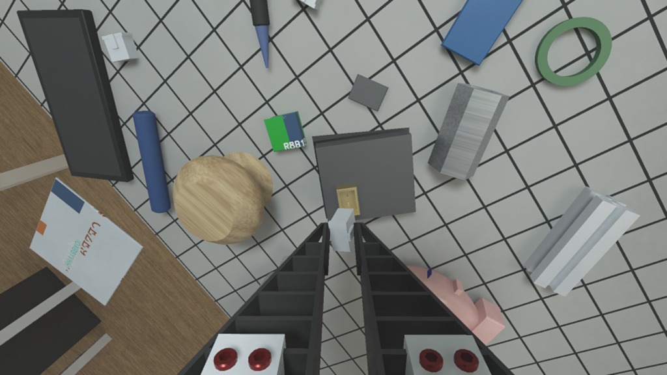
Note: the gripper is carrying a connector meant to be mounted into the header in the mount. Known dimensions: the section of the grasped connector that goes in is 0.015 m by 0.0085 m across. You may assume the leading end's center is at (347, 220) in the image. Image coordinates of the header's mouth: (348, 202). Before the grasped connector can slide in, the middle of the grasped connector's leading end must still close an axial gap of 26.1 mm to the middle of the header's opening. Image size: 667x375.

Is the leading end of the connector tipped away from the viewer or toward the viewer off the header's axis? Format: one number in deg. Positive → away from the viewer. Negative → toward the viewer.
-3
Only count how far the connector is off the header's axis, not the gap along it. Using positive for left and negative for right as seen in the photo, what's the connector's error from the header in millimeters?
+2 mm
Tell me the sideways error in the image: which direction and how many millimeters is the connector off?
Left, 2 mm
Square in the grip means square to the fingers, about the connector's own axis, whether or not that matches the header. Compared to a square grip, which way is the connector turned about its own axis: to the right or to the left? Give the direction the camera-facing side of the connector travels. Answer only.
Left
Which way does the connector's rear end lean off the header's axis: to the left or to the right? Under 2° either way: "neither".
Left
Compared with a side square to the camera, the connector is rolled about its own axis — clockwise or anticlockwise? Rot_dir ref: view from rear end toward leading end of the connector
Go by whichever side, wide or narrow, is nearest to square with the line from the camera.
Anticlockwise
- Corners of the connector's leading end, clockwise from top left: (338, 208), (353, 208), (356, 232), (341, 232)
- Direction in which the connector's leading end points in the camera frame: [0.29, -0.43, 0.85]
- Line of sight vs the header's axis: 24°
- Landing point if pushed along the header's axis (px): (344, 201)
